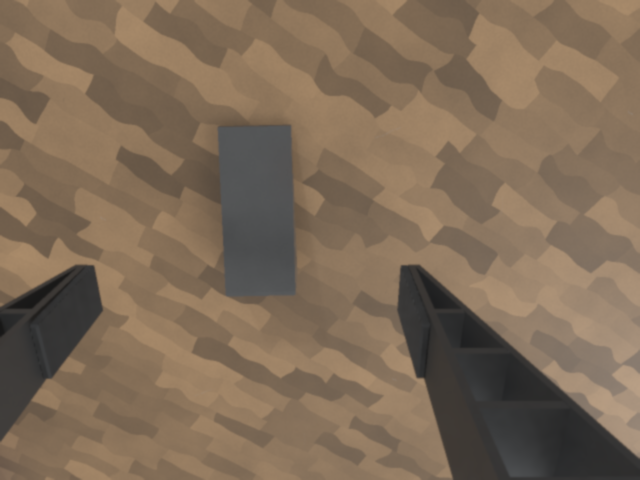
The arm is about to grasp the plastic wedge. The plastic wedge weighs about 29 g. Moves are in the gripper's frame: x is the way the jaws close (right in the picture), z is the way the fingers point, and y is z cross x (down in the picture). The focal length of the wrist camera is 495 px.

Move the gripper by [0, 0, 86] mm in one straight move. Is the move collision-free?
Yes
